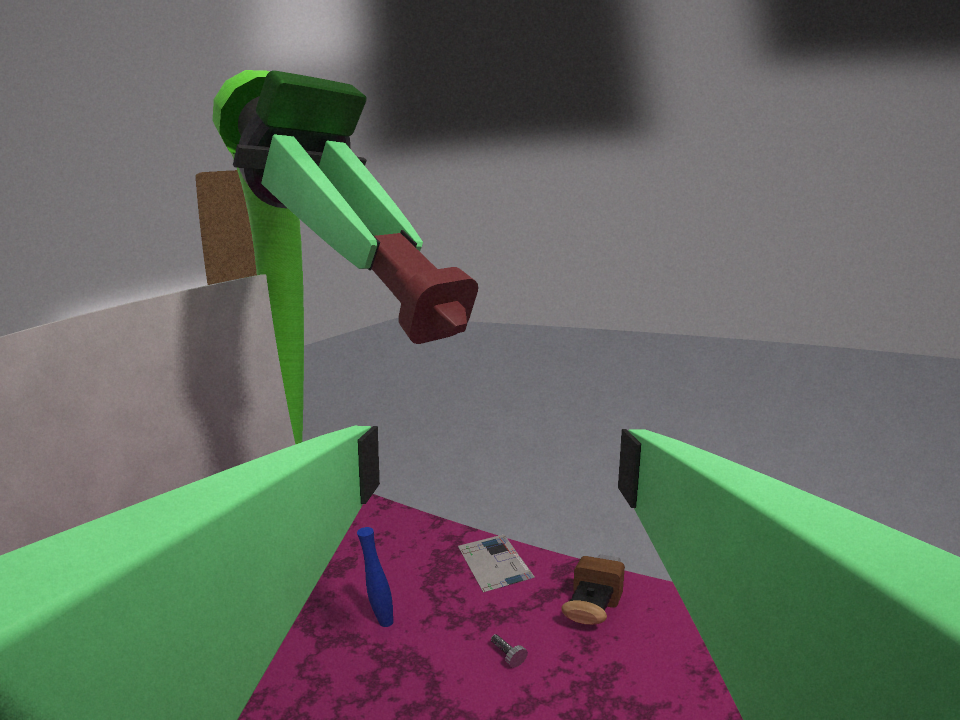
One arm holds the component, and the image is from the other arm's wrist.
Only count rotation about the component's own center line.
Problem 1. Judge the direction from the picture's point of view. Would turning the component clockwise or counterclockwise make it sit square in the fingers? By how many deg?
clockwise, 9 deg
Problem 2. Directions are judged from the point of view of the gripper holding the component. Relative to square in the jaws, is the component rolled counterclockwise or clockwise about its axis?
clockwise
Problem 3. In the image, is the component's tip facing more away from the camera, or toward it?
toward
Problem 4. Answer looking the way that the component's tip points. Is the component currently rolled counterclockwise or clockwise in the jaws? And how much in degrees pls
clockwise, 9 deg
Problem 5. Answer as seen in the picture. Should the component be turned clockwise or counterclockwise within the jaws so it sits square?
clockwise
